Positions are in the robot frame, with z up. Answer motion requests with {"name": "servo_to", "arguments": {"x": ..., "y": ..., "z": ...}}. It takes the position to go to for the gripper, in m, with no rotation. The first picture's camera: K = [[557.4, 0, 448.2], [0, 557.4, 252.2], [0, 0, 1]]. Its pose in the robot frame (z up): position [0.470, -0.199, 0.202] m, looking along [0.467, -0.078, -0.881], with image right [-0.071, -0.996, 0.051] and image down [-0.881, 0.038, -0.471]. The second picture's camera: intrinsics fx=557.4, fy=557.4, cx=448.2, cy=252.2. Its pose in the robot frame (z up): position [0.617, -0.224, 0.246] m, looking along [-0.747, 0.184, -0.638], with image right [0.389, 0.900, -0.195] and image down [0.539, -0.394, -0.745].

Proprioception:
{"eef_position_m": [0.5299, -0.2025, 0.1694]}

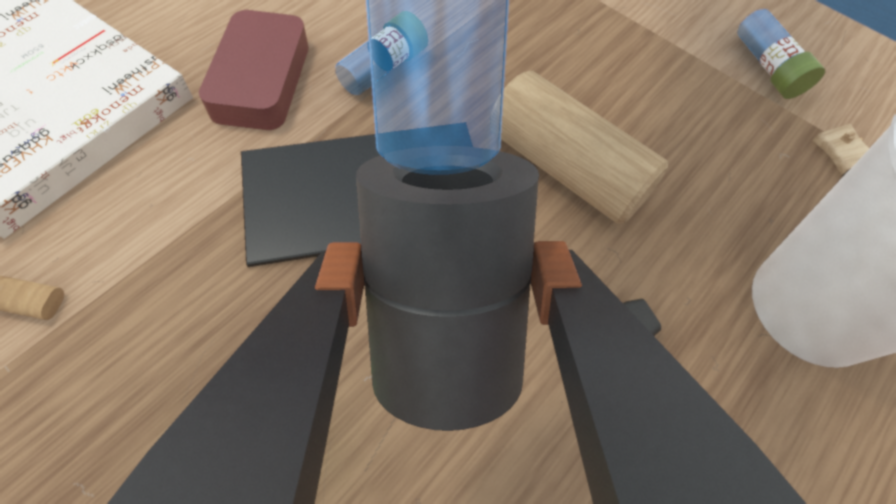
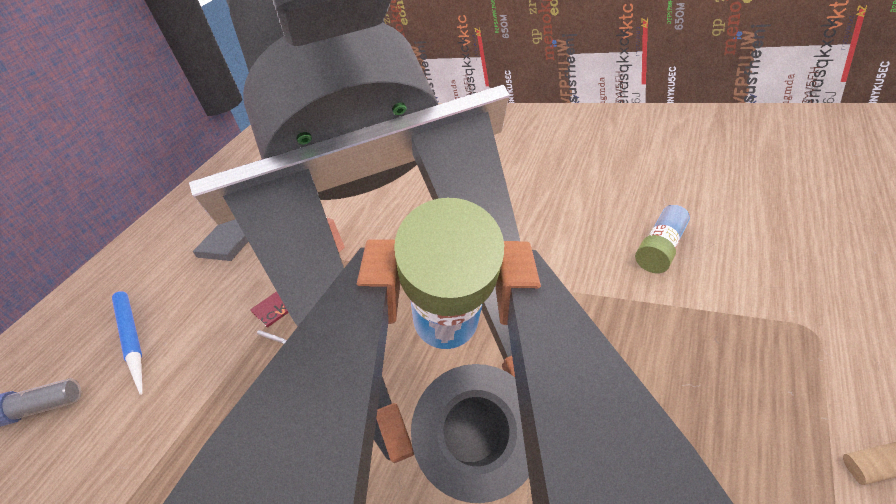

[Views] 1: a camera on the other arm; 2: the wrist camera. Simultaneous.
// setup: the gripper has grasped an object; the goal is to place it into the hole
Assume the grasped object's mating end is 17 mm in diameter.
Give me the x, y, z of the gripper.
[0.5299, -0.2025, 0.1694]
